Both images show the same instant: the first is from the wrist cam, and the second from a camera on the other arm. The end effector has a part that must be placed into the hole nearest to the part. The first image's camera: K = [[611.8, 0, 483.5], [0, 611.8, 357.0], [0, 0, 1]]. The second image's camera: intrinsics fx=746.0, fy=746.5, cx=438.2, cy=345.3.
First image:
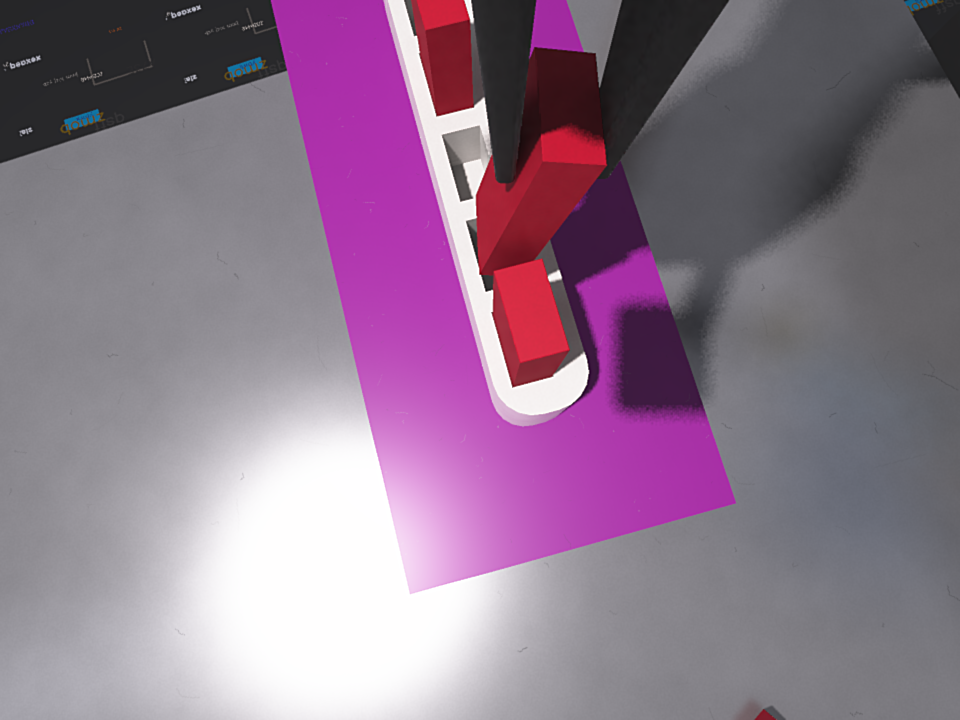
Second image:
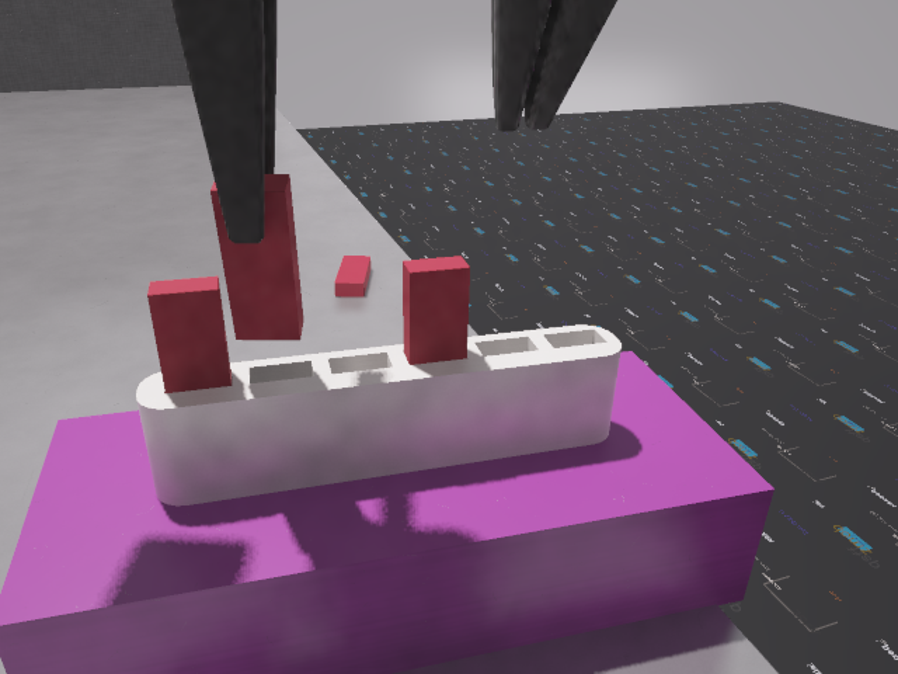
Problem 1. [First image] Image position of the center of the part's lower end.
(498, 235)
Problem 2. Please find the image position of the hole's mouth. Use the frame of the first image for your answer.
(495, 250)
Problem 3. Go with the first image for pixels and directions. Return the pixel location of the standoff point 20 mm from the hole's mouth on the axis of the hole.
(496, 224)
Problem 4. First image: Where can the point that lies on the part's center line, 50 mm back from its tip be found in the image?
(554, 134)
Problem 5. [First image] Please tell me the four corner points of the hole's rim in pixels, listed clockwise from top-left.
(465, 220), (505, 210), (525, 281), (485, 292)
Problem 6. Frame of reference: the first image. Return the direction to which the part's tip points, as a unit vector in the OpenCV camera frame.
[-0.20, 0.21, 0.96]
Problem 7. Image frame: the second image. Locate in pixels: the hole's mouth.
(281, 371)
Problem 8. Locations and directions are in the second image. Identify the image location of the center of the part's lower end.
(270, 330)
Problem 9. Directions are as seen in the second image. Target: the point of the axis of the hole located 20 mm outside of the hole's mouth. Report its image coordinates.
(276, 324)
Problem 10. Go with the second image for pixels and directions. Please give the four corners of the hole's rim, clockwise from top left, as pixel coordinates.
(248, 367), (311, 360), (314, 376), (250, 383)
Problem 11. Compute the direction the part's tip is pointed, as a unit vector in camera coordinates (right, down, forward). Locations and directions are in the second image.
[-0.04, 0.77, 0.64]
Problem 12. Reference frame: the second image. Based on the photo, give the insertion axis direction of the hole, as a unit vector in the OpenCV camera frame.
[-0.01, 0.88, 0.47]
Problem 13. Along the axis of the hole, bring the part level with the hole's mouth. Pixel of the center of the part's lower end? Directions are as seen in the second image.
(274, 372)
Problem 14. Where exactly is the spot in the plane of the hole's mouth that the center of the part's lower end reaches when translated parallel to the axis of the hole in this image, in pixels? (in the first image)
(497, 258)
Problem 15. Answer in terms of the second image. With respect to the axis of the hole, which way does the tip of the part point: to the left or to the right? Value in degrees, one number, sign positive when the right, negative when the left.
+1.3
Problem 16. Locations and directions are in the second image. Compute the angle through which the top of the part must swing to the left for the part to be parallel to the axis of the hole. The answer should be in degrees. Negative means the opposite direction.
-1.3
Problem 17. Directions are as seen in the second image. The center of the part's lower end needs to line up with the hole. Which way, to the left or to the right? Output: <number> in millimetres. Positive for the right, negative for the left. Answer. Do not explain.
+2.5
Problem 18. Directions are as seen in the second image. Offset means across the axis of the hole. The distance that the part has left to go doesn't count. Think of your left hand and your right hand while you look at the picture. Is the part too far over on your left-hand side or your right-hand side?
It's too far over on the left-hand side.
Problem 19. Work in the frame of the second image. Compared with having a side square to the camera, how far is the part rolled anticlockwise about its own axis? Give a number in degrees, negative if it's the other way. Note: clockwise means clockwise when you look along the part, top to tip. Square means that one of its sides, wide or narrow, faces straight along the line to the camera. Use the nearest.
-12.3
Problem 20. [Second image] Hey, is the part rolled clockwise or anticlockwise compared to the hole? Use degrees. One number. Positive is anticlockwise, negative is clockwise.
-12.4
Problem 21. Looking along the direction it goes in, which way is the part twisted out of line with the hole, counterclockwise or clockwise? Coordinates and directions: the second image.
It's twisted 12.4° clockwise out of line.
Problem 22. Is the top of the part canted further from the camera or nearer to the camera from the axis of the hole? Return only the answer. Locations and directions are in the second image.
nearer
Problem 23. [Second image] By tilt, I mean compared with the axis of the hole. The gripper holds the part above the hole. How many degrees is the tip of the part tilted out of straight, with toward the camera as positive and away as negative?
-11.6°
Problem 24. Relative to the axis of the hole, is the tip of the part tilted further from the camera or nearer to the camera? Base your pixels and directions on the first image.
nearer
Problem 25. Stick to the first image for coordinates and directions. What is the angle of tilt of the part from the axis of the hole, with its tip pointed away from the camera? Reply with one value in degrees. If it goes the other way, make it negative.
-2.0
